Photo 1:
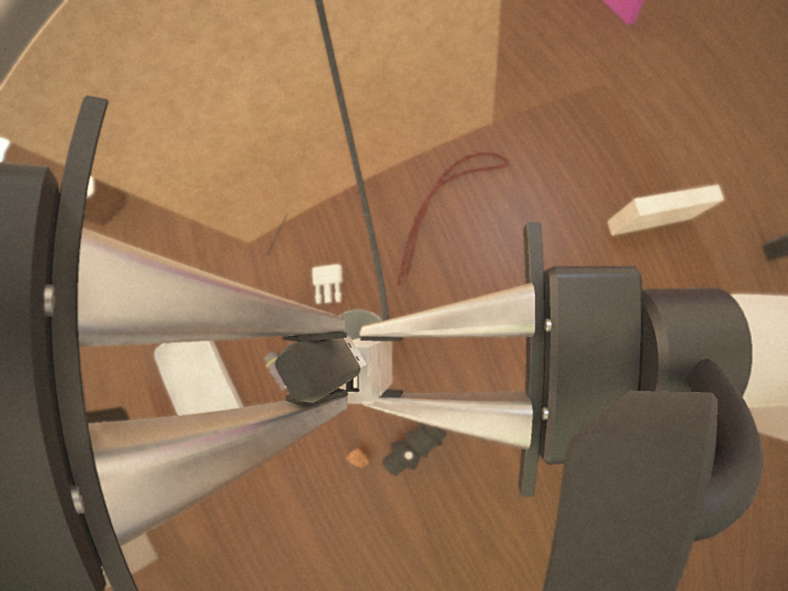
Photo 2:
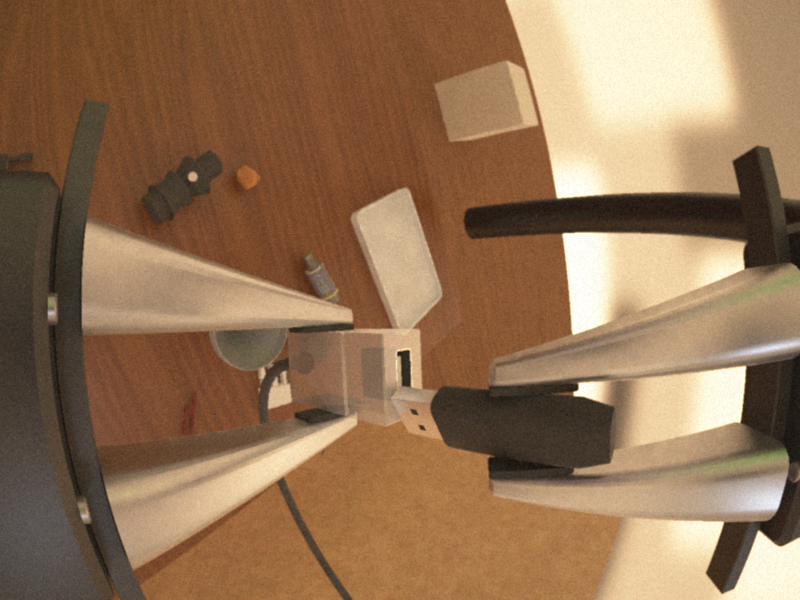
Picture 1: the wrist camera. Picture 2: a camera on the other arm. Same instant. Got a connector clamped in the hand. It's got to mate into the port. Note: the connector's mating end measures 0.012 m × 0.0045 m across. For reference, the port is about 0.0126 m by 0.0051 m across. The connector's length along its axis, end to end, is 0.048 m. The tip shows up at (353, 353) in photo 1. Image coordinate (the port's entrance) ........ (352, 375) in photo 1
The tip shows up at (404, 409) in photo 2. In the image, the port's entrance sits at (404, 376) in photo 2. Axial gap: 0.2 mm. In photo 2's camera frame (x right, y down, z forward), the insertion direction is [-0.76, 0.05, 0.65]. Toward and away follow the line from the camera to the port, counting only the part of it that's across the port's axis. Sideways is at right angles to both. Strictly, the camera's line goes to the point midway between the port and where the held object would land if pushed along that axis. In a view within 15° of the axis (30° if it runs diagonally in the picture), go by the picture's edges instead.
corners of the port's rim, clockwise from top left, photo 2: (396, 351), (410, 348), (412, 399), (398, 403)
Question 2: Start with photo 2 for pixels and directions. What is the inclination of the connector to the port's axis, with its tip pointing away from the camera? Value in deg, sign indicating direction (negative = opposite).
0
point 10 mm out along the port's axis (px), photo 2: (438, 379)
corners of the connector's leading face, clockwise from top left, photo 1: (339, 341), (349, 335), (366, 364), (356, 370)
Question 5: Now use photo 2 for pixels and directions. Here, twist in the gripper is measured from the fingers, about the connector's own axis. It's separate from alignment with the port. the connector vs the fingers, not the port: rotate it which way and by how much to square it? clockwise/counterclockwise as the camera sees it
clockwise, 31°
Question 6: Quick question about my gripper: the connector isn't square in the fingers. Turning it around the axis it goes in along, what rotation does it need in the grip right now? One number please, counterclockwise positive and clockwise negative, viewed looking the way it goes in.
-31°
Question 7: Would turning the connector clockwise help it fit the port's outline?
Yes.
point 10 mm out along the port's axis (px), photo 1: (343, 380)
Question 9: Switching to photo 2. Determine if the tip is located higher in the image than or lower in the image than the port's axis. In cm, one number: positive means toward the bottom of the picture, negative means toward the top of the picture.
0.81
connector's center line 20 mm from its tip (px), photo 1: (334, 360)
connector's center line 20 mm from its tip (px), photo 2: (477, 421)
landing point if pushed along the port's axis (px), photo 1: (353, 353)
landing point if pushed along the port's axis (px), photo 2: (403, 409)
